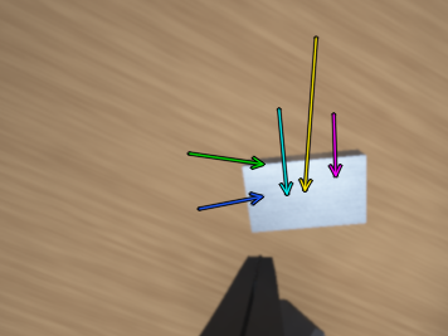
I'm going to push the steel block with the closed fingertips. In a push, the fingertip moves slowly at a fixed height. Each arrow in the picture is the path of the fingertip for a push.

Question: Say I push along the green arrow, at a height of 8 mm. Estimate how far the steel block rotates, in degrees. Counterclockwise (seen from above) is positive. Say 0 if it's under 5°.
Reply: -8
